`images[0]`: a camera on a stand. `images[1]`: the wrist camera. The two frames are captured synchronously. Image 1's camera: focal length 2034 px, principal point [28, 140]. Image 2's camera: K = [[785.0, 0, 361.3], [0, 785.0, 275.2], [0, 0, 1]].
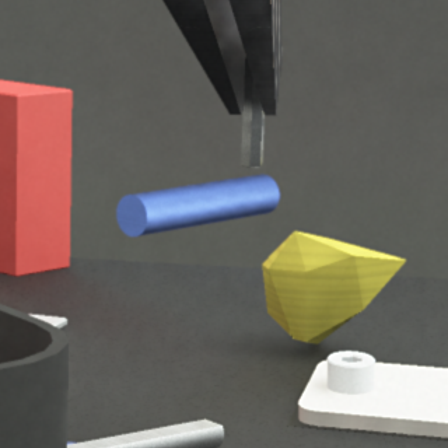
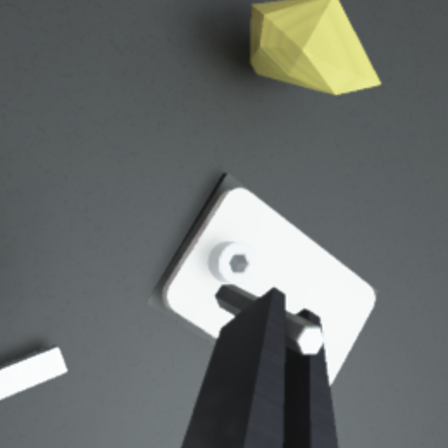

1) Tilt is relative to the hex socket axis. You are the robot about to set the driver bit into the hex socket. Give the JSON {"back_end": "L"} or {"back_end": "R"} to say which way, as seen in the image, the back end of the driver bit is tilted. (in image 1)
{"back_end": "R"}
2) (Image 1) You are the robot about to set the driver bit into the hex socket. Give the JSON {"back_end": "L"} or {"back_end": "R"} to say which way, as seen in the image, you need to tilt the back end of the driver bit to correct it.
{"back_end": "L"}
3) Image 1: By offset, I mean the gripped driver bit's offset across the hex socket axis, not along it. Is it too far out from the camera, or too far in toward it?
Too far in toward the camera, 16 mm.
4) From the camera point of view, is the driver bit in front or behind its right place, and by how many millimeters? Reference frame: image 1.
In front, 16 mm
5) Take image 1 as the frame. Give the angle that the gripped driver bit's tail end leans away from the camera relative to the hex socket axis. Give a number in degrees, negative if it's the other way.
-7.4
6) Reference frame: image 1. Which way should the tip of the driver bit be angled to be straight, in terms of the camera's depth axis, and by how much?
Toward the camera, 7.4°
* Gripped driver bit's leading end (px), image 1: [251, 164]
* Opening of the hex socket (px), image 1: [350, 358]
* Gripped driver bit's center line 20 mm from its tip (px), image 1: [254, 91]
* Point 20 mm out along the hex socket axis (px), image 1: [352, 287]
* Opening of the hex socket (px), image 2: [239, 263]
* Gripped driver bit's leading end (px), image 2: [225, 295]
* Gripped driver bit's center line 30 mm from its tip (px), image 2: [292, 331]
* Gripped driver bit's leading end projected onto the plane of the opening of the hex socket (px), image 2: [135, 277]
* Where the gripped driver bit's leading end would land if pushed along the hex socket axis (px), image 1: [249, 374]
